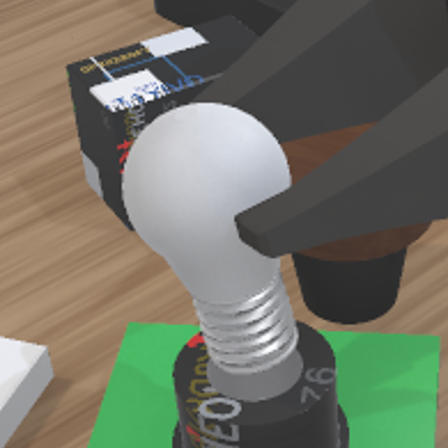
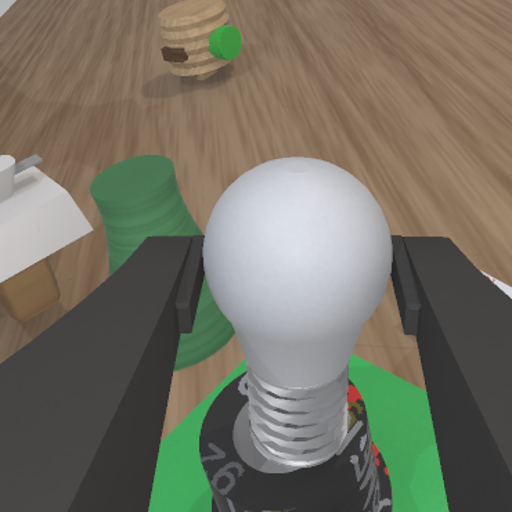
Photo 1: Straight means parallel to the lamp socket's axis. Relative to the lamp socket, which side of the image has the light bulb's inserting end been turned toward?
Right
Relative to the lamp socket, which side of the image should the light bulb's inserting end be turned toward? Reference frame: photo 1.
Left
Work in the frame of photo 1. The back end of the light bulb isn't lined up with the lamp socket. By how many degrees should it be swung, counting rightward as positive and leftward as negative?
+9°
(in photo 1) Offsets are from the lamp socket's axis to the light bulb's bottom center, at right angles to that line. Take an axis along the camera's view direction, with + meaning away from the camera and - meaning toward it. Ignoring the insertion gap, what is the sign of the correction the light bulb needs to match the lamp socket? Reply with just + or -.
-
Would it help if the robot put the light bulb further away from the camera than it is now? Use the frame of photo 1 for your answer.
No
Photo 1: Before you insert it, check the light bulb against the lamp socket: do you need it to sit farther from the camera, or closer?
Closer
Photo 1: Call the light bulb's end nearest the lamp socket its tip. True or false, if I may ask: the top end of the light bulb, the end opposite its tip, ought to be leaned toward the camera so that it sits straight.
True
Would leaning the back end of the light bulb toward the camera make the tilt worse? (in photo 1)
No
